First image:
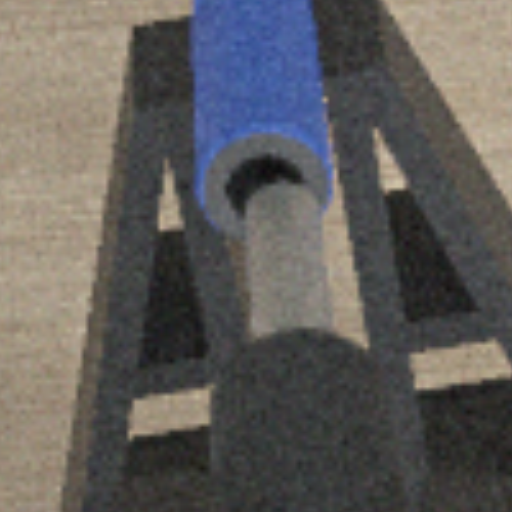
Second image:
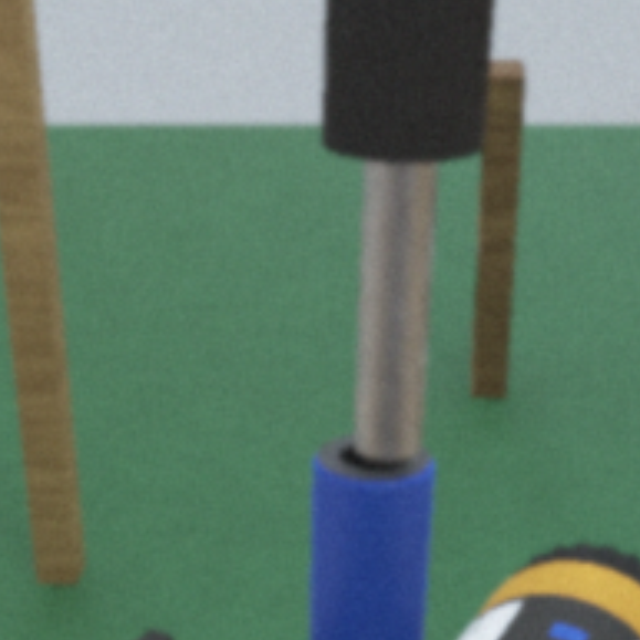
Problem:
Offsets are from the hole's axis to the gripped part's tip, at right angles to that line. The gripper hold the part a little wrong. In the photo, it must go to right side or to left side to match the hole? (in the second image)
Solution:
Left side

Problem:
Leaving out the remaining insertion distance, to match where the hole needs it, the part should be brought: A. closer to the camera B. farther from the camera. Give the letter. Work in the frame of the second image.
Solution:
B
